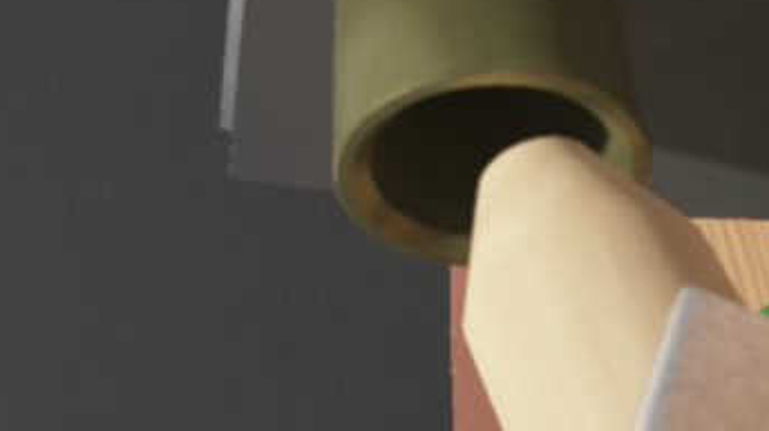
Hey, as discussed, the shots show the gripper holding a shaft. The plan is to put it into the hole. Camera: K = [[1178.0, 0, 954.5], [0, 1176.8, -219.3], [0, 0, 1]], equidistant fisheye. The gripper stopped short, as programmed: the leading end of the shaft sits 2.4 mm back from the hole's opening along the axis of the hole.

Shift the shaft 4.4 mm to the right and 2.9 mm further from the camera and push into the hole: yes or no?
No. That move goes the wrong way. Swing the shaft's rear end 12° to the left, pivoting on its leading end. Move the shaft 4.4 mm to the left and 2.9 mm further from the camera. Then slide it straight in.

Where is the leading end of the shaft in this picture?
(536, 178)

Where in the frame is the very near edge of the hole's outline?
(482, 98)

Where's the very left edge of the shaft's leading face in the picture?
(480, 194)

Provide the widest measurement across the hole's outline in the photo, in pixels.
249 px

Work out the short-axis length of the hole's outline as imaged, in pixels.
152 px

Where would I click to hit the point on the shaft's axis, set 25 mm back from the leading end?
(632, 380)

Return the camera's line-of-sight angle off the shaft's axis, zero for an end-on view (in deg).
53°

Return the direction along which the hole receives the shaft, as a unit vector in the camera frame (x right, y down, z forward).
[-0.35, -0.56, 0.75]

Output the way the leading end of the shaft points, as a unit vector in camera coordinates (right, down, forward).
[-0.54, -0.52, 0.66]

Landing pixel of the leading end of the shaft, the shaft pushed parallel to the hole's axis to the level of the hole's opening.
(534, 160)
